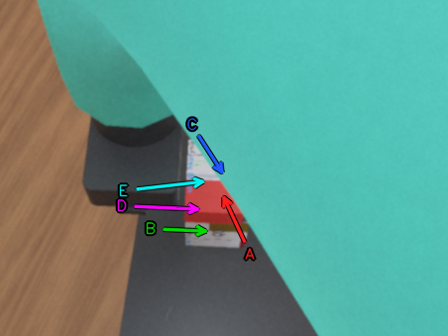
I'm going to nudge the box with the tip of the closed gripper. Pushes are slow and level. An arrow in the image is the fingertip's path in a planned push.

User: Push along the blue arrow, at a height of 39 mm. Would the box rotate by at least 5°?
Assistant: Yes.

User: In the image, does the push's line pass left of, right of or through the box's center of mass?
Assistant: Right of it

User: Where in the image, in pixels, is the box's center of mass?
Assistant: (217, 196)

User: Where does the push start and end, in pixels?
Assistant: From (198, 136) to (221, 171)
